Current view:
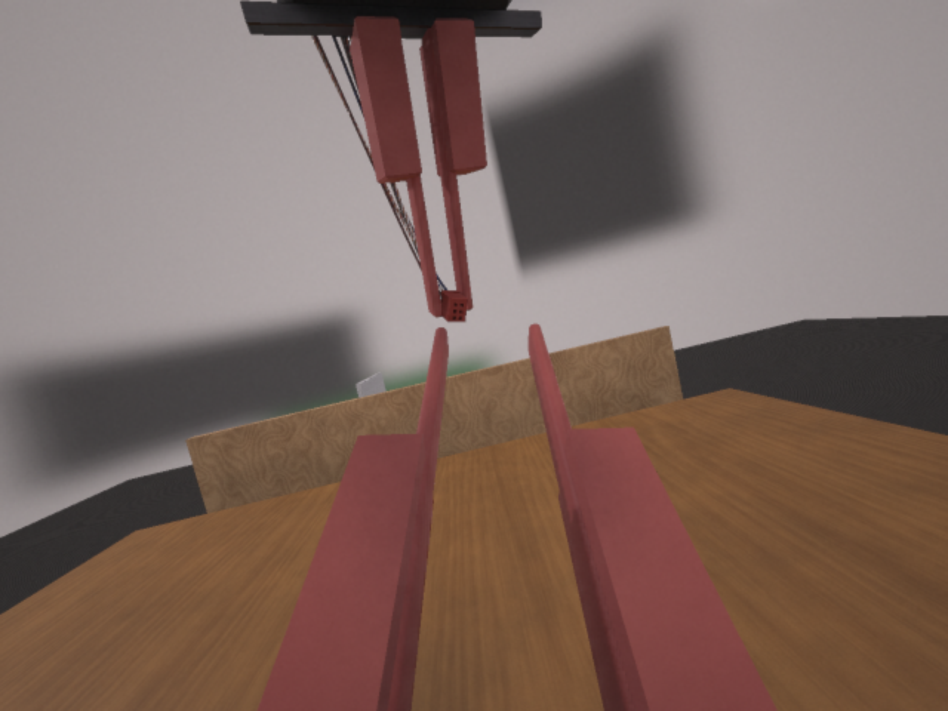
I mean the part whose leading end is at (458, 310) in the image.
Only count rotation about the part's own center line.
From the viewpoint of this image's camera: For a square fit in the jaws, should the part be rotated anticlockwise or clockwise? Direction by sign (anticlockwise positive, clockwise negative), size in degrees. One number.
13.8
